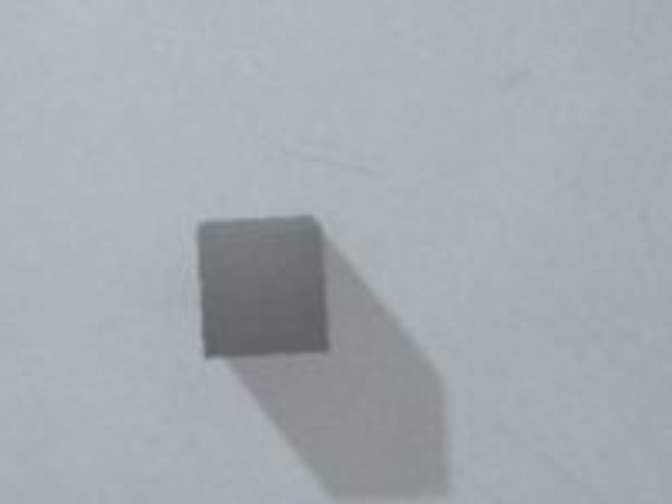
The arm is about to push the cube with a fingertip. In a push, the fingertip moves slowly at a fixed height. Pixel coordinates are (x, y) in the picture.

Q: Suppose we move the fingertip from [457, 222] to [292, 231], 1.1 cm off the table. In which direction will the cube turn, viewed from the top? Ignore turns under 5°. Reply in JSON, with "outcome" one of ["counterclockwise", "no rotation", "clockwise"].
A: {"outcome": "counterclockwise"}

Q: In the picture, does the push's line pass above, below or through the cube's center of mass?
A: Above it

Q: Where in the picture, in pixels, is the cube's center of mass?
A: [260, 283]

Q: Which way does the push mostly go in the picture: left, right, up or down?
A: left
